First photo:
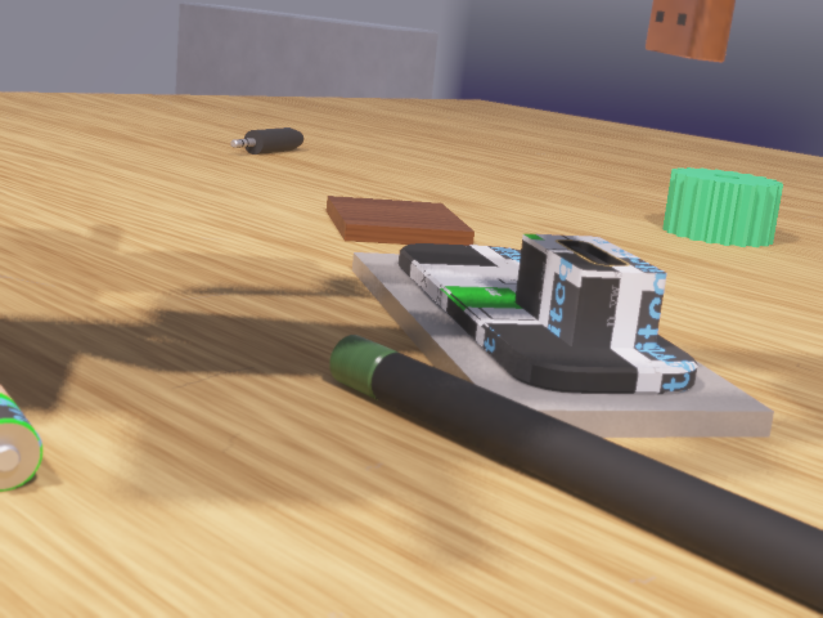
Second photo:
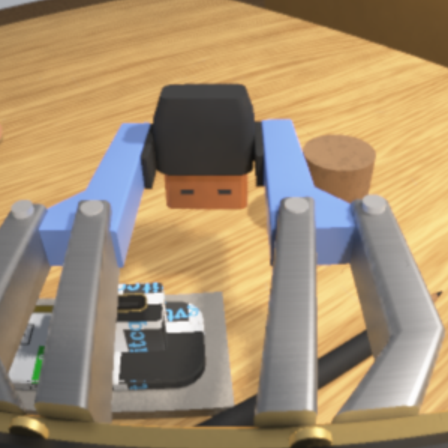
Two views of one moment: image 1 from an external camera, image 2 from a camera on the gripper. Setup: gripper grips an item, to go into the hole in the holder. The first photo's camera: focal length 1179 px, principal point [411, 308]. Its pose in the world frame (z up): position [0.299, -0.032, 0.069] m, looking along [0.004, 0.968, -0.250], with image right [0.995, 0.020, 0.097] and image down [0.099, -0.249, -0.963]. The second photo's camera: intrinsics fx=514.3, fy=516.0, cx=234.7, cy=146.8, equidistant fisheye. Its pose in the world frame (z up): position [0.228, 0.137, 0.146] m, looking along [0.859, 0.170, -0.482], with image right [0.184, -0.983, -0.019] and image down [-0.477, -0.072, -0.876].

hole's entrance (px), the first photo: [591, 252]
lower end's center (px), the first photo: [682, 55]
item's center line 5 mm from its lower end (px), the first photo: [688, 24]
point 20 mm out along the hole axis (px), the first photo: [604, 152]
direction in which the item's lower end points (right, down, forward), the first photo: [-0.12, 0.96, 0.26]
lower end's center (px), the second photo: [207, 203]
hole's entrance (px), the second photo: [112, 303]
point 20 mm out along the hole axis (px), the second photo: [101, 257]
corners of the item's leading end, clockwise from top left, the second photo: [168, 196], [247, 196], [247, 210], [165, 209]
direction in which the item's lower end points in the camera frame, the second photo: [0.00, 0.89, 0.46]
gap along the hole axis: 40.6 mm
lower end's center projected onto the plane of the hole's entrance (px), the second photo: [213, 306]
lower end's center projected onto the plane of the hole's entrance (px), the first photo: [646, 294]
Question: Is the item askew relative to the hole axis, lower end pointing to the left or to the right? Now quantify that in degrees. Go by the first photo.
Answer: left, 1°
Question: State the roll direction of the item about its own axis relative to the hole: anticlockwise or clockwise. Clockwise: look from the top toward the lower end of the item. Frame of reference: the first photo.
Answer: clockwise
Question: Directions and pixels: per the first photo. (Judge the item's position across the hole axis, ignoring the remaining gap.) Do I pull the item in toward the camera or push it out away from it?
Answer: Push it out away from the camera, 31.6 mm.
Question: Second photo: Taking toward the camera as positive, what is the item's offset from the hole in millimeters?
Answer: 8.1 mm
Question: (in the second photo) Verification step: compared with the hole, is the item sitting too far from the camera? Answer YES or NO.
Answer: NO
